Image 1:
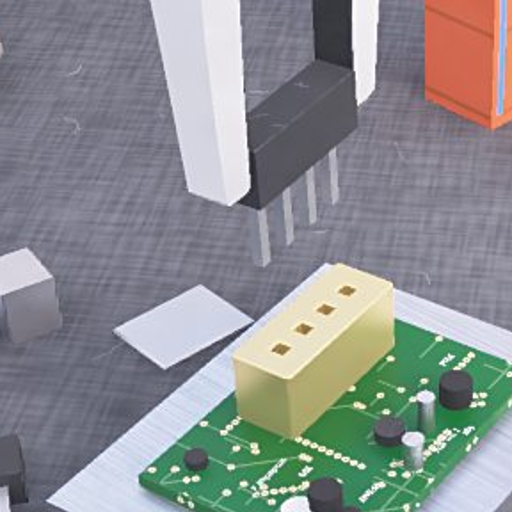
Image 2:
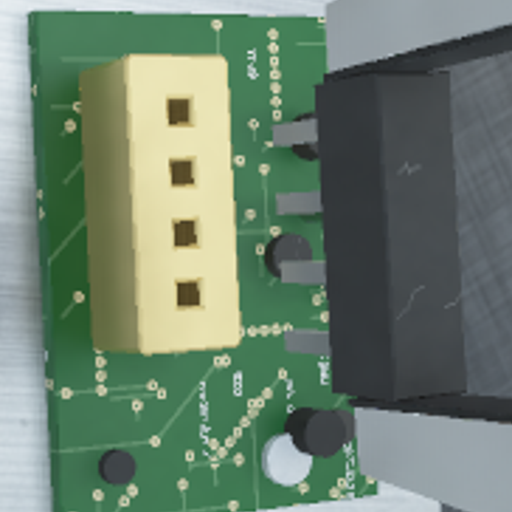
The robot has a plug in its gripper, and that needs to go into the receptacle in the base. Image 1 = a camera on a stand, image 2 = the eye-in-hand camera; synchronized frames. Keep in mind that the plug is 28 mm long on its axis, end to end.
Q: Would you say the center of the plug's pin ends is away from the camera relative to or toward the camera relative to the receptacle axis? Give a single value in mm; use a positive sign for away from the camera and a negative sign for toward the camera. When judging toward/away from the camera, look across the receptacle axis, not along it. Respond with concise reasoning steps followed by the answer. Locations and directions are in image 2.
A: Image 2: leading end at [287, 237], receptacle at [185, 202]
Image 1: leading end at [297, 230], receptacle at [314, 317]
Let g be the gap along the axis, d the offset away from image 2's camera, and s the offset downward in image 2
s ≈ 5.5 mm
In image 2 it looks 11.5 mm out along the axis: 0.43 g + 0.9 d - 0.03 s = 11.5
In image 1 it looks 17.0 mm out along the axis: 0.81 g - 0.34 d - 0.49 s = 17.0
Solving: g = 24.8 mm, d = 1.1 mm
Final answer: 1.1
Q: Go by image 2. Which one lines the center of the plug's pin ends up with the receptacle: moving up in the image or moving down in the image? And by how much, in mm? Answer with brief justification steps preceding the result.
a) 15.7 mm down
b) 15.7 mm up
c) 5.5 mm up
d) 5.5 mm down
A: Leading end at [287, 237], receptacle at [185, 202]
Gap along the axis ≈ 24.9 mm
Pushed straight in, it lands at [195, 244]
Its miss has a component of 42.1 px down in the image
Scale that way ≈ 7.63 px/mm
Offset = 42.1 / 7.63 = 5.5 mm
Final answer: c
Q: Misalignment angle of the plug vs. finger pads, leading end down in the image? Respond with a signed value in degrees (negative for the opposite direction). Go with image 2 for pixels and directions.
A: -2
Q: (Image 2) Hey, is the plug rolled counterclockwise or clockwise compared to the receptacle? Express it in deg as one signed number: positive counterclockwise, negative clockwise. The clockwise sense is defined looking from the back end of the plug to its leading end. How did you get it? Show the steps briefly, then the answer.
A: Across its leading end, its midline runs from [280, 125] to [294, 350]
Matched to the receptacle, that would run from [283, 125] to [292, 350]
So it's rolled about 1° counterclockwise
Final answer: 1
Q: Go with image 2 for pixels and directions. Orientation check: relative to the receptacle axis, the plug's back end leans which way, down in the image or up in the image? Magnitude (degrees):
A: down, 1°
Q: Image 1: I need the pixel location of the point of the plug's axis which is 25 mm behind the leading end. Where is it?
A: [287, 118]
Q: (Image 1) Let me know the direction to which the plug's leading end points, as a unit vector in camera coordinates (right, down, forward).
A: [0.01, 0.71, 0.70]
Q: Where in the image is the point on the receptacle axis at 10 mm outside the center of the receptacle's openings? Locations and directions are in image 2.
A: [219, 198]
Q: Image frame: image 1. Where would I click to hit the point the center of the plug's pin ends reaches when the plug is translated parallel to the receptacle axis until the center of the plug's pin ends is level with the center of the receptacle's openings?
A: [303, 332]
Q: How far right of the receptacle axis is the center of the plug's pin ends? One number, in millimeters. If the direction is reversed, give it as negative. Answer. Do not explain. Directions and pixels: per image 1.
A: -2.4
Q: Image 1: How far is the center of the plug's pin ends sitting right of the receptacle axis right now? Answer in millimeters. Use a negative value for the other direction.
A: -2.4
